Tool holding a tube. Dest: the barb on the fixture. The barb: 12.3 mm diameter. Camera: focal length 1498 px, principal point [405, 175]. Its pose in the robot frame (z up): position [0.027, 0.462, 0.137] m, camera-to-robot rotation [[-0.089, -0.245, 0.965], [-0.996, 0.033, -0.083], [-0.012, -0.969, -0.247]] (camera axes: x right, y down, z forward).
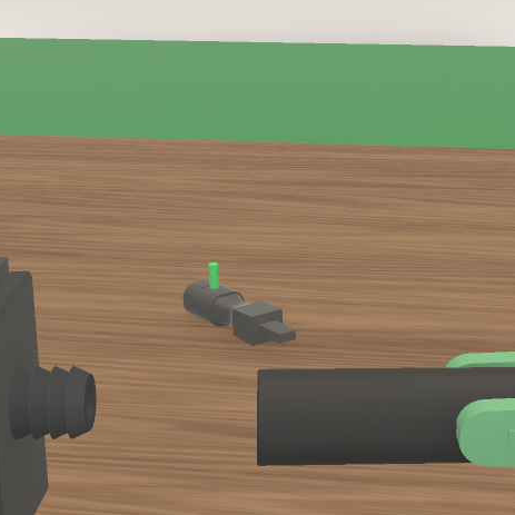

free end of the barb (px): [90, 402]
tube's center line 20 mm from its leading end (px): [374, 416]
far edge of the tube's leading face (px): [257, 417]
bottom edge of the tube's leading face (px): [257, 465]
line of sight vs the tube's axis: 90°
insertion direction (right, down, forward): [-1.00, 0.01, 0.00]
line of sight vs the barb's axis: 78°
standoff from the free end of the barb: 28.3 mm
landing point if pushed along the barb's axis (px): [91, 418]
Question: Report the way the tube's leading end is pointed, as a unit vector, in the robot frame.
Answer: [0.00, 1.00, 0.04]
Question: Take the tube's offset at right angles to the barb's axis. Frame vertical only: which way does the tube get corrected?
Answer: Toward the top
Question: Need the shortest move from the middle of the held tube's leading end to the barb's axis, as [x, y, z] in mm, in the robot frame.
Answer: [0.1, 0.0, 3.1]
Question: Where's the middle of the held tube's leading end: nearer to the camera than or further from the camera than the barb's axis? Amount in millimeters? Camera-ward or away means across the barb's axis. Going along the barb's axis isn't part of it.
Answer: 1.1 mm further
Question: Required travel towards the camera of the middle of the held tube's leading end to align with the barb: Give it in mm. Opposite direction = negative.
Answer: 1.1
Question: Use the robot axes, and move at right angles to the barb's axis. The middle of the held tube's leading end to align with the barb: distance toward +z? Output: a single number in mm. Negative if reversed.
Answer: 3.1
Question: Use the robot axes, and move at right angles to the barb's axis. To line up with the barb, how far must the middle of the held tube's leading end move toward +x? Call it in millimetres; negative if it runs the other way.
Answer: 0.1
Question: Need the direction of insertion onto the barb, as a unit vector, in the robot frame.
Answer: [0.09, 1.00, 0.00]
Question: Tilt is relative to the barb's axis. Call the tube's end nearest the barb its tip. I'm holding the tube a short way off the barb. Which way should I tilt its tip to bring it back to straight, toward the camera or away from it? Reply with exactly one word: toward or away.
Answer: away
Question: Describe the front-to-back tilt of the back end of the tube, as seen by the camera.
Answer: Leaning away from the camera
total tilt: 5°
